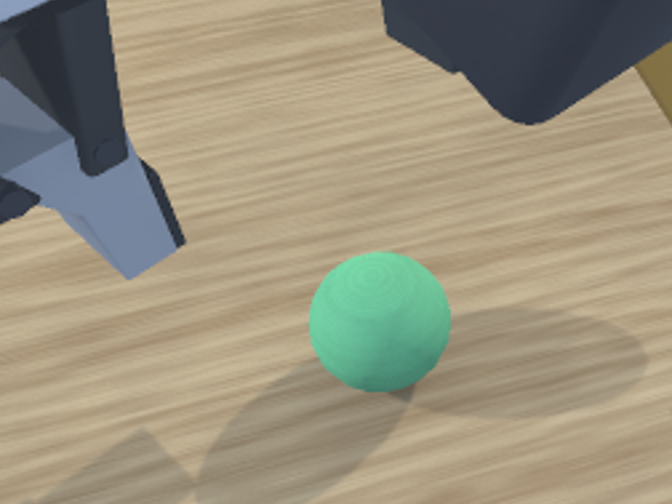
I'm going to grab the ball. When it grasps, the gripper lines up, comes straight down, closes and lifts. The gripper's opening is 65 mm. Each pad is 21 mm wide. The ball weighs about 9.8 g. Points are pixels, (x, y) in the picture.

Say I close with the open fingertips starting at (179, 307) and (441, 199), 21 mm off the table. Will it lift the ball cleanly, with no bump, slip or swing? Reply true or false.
false
